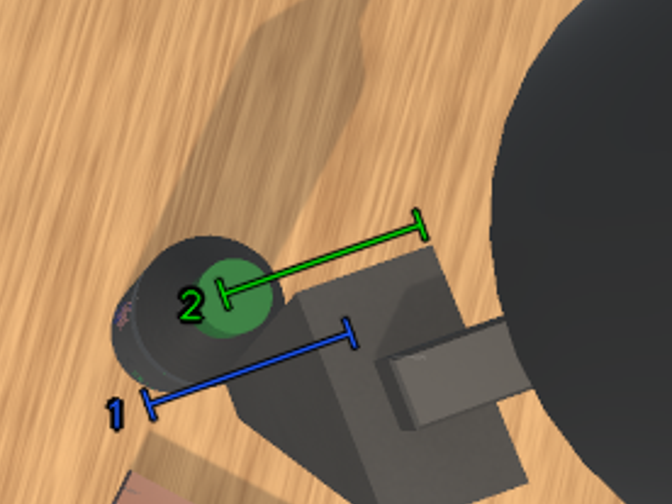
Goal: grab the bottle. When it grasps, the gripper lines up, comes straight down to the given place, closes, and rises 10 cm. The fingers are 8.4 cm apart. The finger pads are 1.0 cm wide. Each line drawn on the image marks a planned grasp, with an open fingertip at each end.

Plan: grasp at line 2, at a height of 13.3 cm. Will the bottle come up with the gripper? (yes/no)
no
